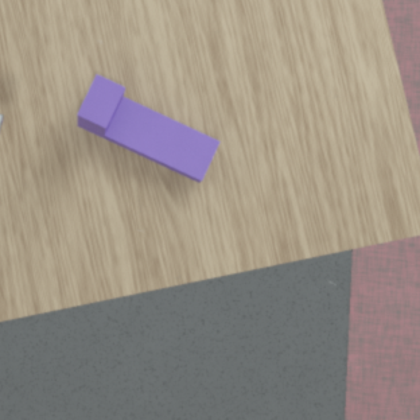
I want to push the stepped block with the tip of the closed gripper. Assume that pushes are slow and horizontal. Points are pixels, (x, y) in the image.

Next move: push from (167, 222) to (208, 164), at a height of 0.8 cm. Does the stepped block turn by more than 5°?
Yes.

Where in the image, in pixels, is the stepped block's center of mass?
(132, 124)

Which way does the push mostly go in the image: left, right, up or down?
up
